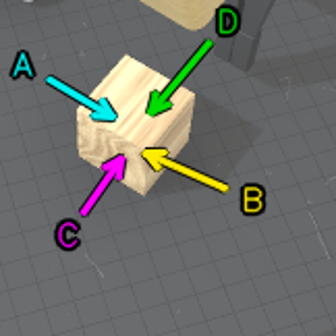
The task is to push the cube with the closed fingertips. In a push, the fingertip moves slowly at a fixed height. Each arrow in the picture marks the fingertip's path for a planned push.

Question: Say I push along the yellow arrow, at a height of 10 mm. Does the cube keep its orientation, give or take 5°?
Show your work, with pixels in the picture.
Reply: The push goes from [225, 188] to [146, 153].
In the picture, it goes mostly left.
The center of mass is at [134, 125]. Projected to the push's height, it's at [134, 134].
The push's line passes below the center of mass.
Pushing left, below the center of mass, turns it clockwise.
Answer: No
